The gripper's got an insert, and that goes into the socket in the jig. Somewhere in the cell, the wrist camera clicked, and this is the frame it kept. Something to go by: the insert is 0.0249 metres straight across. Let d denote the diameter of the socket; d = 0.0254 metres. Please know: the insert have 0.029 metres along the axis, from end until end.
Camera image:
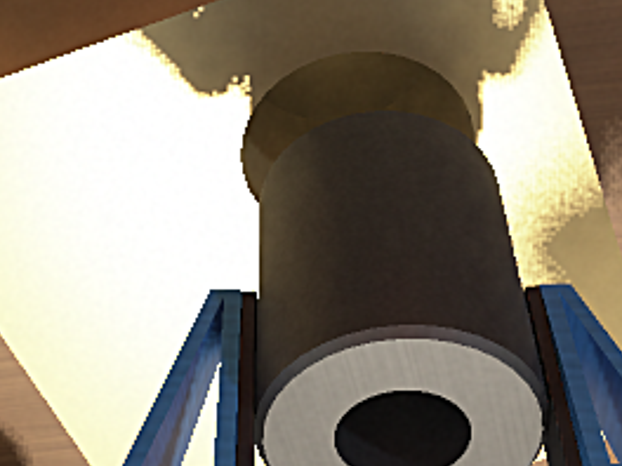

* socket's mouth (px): (358, 152)
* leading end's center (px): (379, 207)
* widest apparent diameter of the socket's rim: 235 px
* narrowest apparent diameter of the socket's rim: 189 px
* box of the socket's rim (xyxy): [240, 51, 473, 243]
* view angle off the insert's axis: 41°
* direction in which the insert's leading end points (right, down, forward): [-0.02, -0.55, 0.83]
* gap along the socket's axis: 8 mm
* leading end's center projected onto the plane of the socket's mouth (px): (371, 163)
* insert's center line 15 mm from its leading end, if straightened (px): (399, 308)
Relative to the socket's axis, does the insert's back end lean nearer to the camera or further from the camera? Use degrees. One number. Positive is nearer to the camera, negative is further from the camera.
-2
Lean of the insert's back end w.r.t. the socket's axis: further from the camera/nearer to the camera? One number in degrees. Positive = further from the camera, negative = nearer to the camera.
2
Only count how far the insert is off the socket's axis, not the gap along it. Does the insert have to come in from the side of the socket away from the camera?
Yes
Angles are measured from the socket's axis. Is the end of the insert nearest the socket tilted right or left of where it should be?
right
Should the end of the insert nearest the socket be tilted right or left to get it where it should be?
left
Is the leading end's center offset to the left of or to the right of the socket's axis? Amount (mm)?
right, 1 mm
